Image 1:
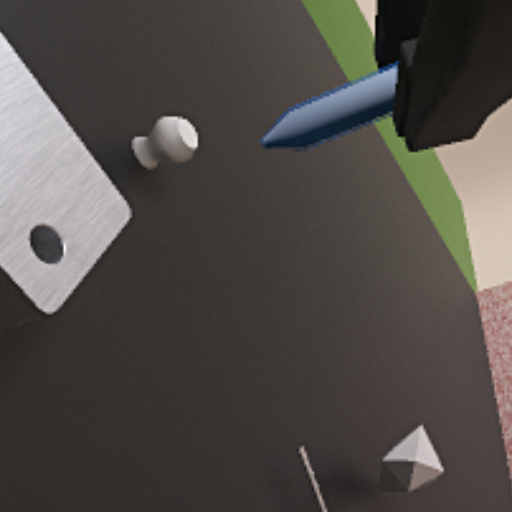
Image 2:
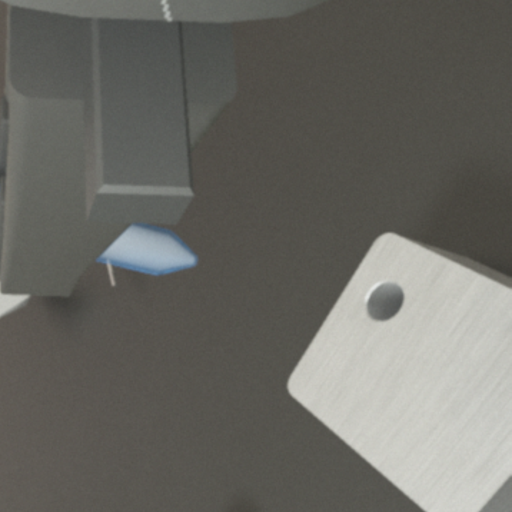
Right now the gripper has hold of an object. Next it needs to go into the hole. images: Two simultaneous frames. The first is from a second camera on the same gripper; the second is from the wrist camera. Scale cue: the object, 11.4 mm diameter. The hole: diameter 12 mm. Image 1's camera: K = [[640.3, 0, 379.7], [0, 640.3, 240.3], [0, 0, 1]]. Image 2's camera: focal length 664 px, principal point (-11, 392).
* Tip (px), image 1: (263, 143)
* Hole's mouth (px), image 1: (48, 244)
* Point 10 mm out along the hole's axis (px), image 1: (74, 233)
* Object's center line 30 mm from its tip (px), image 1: (366, 100)
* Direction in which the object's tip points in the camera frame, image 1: [-0.91, 0.31, 0.28]
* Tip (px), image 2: (193, 260)
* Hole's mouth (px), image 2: (383, 301)
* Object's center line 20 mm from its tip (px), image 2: (130, 244)
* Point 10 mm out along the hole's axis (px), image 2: (361, 295)
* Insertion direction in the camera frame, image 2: [0.91, 0.12, 0.40]
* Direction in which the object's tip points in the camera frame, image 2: [0.91, 0.12, 0.40]
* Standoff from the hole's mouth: 7.46 cm
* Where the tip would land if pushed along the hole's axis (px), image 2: (386, 309)
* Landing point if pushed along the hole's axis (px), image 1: (45, 234)

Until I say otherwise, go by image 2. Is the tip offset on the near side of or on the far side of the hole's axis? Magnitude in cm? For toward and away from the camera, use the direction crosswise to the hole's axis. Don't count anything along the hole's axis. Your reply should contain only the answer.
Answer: Near side, 0.19 cm

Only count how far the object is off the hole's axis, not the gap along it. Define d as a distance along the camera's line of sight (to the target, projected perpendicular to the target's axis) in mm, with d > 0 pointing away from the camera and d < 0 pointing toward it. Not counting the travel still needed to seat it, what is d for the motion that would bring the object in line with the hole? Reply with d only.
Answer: 1.9

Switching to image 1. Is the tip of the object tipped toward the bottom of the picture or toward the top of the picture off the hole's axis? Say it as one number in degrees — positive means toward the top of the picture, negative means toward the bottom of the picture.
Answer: 0
